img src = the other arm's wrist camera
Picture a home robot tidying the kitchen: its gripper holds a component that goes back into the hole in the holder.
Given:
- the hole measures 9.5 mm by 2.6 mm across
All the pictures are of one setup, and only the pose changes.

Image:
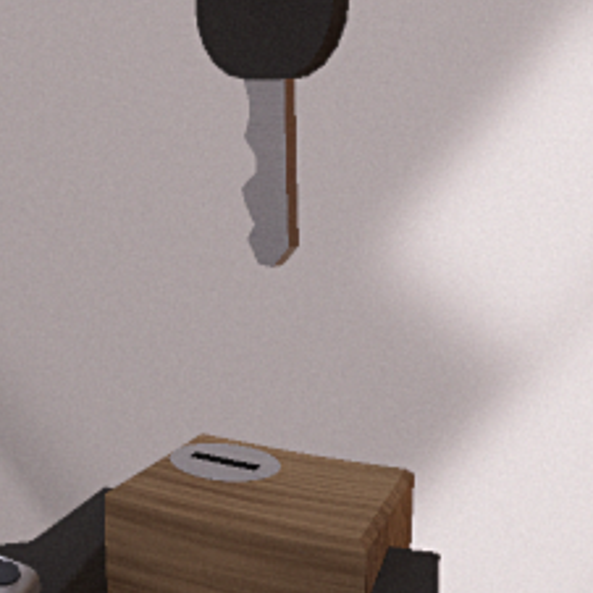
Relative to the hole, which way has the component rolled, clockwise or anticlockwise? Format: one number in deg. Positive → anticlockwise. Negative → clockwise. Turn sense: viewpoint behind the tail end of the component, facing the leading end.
-27

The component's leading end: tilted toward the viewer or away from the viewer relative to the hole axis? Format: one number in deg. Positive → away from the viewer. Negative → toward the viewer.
4

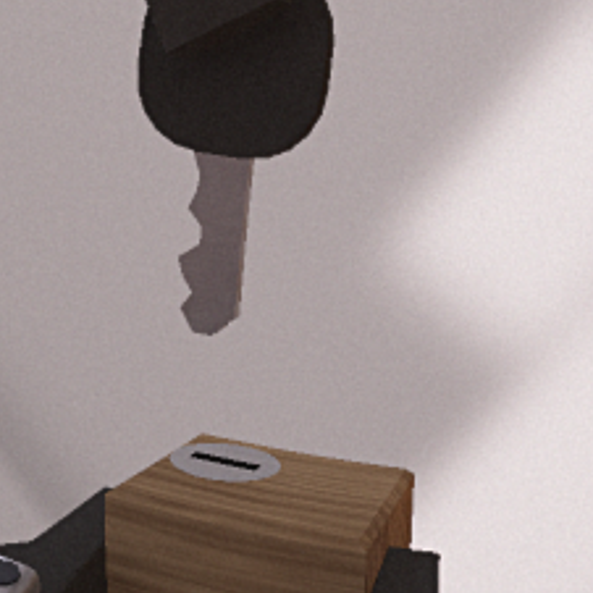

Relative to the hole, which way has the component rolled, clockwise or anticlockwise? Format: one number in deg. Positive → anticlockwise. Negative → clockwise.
1

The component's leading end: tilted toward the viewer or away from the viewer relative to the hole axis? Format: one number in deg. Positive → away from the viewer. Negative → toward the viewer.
0

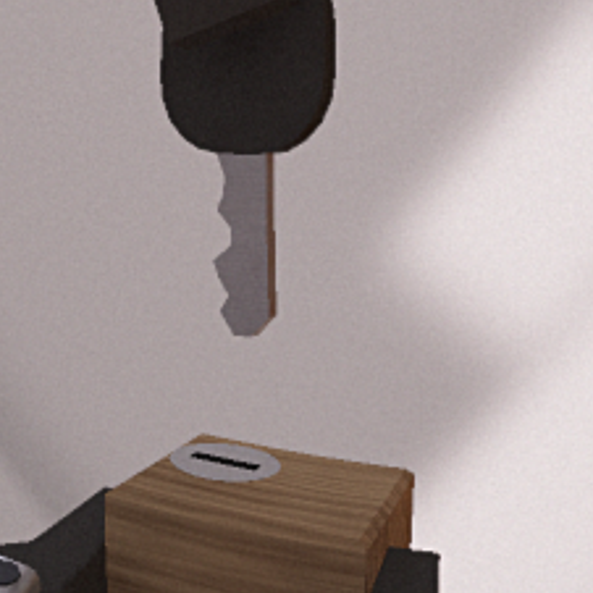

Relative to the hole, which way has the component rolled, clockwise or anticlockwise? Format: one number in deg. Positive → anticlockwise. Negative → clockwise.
-14

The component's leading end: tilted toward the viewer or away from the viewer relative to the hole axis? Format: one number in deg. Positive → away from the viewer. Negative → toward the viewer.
-2

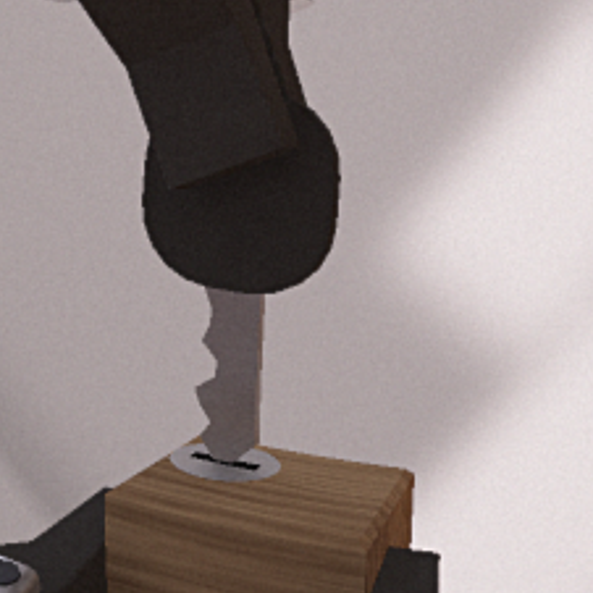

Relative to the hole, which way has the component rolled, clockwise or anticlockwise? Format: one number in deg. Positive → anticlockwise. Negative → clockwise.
0

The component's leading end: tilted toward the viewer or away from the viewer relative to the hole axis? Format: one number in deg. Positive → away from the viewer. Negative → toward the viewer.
0
